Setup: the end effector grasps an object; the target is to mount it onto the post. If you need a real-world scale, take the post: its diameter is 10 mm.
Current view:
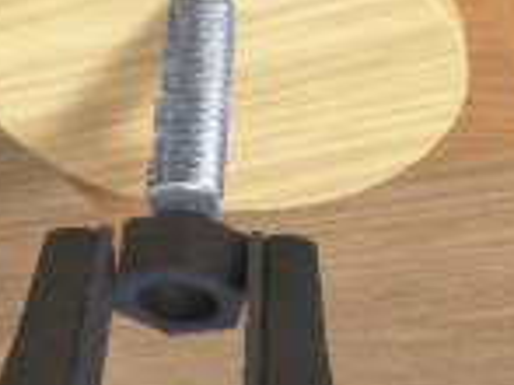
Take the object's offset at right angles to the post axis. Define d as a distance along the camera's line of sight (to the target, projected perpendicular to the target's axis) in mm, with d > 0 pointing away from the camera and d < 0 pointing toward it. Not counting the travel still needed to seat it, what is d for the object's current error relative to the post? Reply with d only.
4.9
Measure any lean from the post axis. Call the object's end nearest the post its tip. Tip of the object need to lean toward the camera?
Yes
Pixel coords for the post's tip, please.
[183, 204]
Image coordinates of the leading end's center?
[184, 245]
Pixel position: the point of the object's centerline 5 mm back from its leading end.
[180, 278]
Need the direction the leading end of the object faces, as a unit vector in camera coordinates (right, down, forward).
[0.08, -0.73, 0.67]
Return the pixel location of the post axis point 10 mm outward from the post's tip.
[176, 276]
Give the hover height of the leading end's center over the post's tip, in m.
0.0031 m
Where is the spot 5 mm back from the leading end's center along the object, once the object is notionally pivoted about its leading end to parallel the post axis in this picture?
[181, 280]
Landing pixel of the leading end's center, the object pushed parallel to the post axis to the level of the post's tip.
[186, 223]
